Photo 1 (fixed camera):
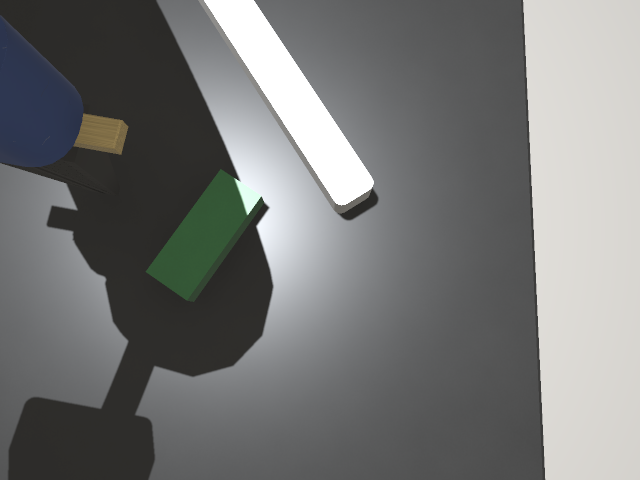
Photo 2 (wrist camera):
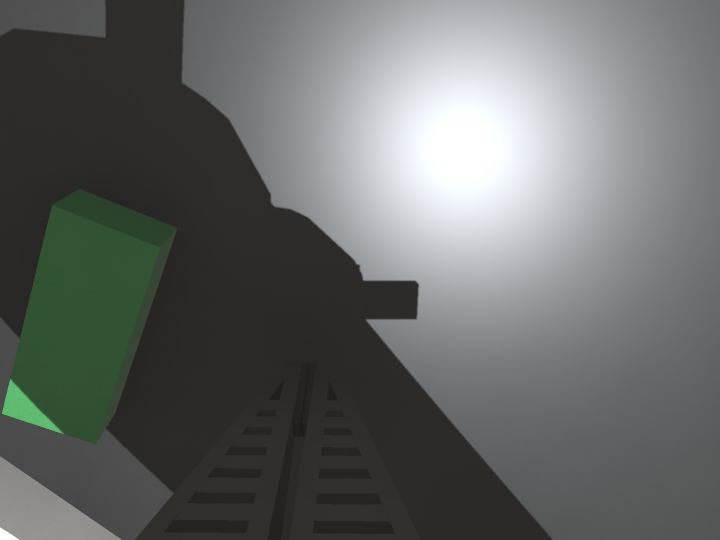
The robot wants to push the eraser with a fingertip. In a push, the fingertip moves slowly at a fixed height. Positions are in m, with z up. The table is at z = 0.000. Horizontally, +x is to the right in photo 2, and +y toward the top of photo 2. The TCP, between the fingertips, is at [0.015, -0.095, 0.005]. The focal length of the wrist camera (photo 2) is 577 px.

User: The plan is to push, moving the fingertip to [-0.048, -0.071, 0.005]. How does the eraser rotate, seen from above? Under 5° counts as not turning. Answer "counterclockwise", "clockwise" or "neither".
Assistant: counterclockwise

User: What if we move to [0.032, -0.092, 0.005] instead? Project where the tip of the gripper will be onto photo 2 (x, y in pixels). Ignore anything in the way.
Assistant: [379, 358]
